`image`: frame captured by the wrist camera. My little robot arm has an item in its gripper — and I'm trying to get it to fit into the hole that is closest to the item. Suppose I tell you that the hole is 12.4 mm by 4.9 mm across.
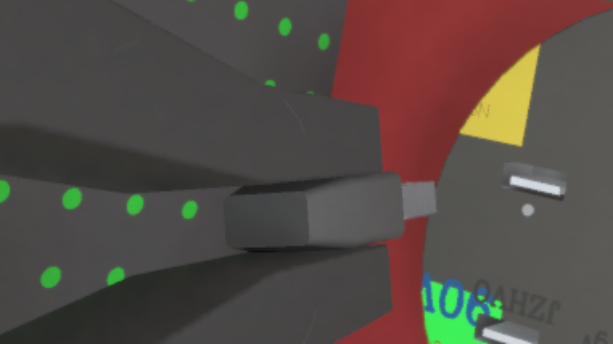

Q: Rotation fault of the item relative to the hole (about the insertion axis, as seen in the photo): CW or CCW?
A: CCW
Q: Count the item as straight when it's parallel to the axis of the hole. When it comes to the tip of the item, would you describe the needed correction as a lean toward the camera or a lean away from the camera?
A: Toward
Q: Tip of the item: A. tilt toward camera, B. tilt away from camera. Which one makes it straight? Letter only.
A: A
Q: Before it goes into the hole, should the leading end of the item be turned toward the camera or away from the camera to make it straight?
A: toward
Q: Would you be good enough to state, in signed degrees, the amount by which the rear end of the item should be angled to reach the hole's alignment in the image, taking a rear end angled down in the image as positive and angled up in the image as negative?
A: -3°
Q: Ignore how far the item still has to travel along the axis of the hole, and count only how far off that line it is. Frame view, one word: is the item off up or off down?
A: down
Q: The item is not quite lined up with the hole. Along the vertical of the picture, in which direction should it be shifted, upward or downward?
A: Upward
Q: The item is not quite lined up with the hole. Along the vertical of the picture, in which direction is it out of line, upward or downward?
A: Downward
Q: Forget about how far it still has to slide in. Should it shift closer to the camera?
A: Yes
